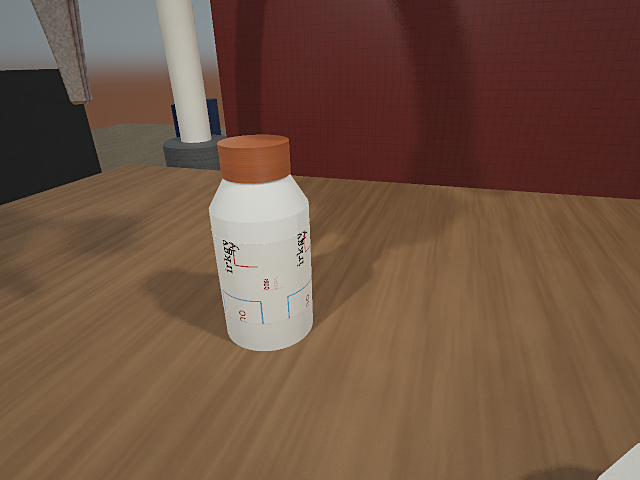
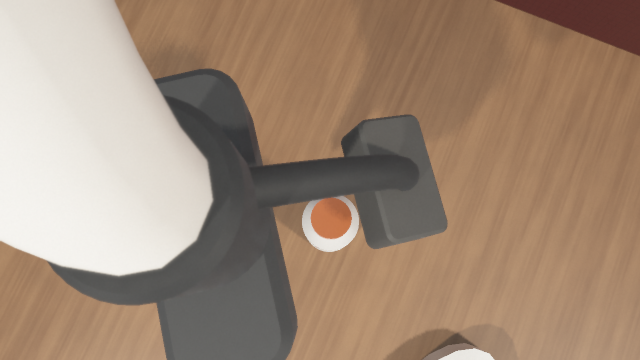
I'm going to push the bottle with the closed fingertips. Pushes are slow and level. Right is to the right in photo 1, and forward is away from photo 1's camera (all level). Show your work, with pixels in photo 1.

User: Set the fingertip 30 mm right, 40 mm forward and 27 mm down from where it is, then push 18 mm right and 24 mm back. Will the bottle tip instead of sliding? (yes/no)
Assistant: Center of mass: (263, 251)
Path: (212, 155) to (242, 168)
The push is 77 mm up, and the edge of the base is 21 mm past the center of mass.
Tipping takes table friction over about 0.3, and most tables have more.
Answer: yes
